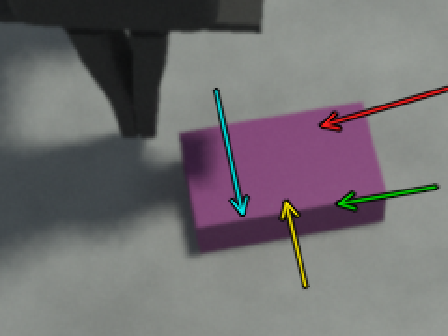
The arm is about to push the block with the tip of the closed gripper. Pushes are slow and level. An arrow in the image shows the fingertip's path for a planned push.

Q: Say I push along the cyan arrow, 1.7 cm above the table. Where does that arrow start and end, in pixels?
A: From (216, 90) to (242, 213)

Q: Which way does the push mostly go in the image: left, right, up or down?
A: down

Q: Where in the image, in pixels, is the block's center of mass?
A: (281, 177)

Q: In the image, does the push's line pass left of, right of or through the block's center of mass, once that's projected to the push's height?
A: Left of it

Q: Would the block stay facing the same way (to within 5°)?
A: No
